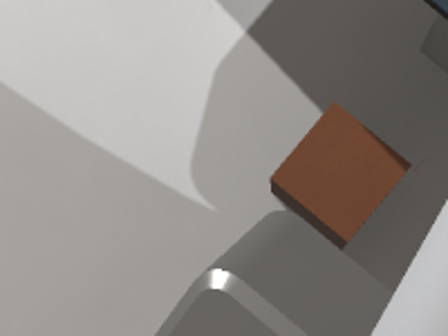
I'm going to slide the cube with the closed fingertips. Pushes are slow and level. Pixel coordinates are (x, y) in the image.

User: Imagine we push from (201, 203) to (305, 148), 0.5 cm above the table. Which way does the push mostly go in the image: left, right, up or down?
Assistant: right

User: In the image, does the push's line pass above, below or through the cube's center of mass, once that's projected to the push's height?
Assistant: Above it

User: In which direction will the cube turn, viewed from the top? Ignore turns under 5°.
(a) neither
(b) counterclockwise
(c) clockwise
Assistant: c
